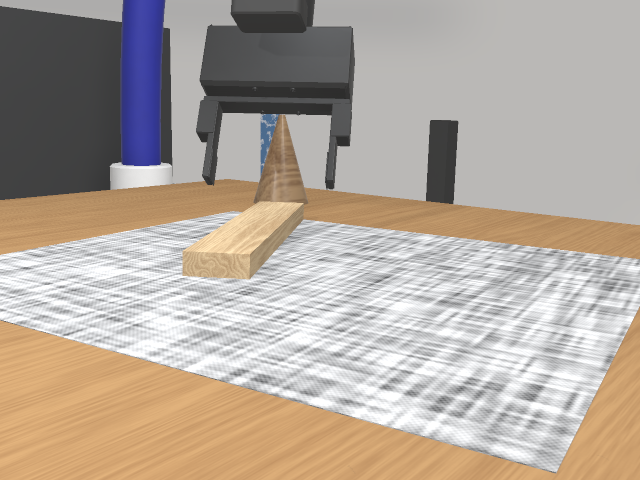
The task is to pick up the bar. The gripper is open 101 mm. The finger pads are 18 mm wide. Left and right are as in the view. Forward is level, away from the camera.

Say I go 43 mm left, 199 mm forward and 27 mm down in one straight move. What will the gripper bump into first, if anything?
The wooden cone
